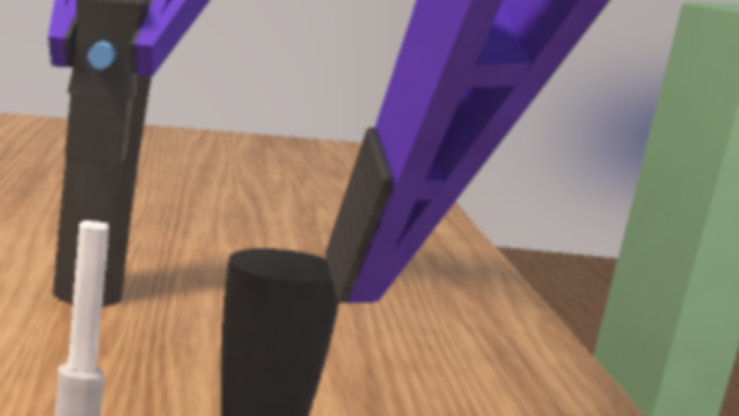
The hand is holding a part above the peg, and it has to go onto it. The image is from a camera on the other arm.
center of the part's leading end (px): (95, 157)
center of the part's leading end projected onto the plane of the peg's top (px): (90, 211)

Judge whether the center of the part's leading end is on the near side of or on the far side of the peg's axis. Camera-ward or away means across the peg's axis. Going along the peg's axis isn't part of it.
far side
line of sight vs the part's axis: 78 degrees
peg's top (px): (94, 224)
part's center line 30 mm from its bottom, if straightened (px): (105, 41)

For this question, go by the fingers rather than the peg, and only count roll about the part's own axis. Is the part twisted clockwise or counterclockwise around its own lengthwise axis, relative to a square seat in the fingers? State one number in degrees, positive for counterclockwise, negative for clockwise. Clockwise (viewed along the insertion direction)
6

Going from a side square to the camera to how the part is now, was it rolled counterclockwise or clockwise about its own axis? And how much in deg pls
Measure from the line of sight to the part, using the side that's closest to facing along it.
clockwise, 8 degrees
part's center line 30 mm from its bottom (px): (107, 41)

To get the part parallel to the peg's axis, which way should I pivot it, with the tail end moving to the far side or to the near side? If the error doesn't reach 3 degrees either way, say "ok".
ok
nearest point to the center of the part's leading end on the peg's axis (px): (99, 167)
